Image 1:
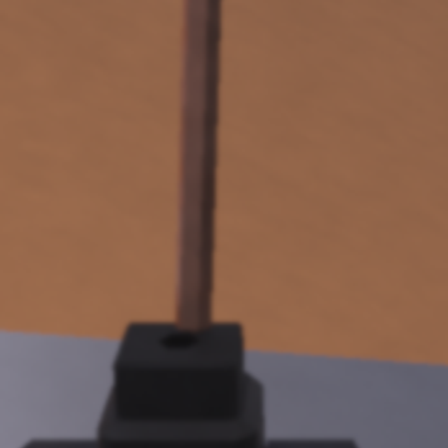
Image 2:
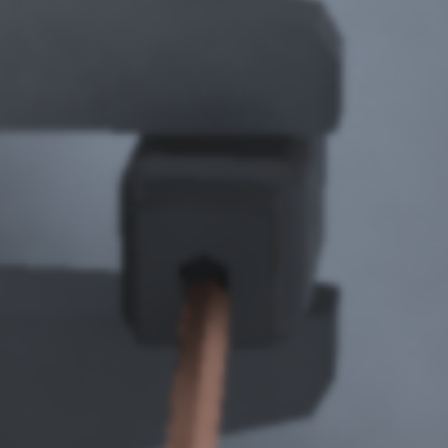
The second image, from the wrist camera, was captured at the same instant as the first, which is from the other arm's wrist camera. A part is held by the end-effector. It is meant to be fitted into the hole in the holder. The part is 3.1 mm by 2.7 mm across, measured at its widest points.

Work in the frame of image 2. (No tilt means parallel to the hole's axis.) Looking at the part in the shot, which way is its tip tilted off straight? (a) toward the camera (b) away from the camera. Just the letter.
a
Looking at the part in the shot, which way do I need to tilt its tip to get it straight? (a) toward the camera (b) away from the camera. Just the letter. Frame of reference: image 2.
b
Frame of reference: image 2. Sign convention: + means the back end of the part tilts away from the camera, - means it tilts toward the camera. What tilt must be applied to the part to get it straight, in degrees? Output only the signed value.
-2.0
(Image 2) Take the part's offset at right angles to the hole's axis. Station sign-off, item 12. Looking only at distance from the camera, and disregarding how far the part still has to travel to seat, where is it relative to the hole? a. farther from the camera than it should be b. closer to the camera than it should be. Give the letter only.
a
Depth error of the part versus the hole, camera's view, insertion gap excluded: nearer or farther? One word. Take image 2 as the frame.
farther
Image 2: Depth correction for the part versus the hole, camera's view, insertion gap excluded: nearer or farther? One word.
nearer
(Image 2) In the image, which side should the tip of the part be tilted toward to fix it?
Right
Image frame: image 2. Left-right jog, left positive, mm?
0.6 mm
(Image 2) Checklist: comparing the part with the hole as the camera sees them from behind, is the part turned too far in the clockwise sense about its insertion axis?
Yes
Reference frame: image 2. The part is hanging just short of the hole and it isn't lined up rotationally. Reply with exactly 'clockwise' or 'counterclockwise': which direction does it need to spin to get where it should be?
counterclockwise
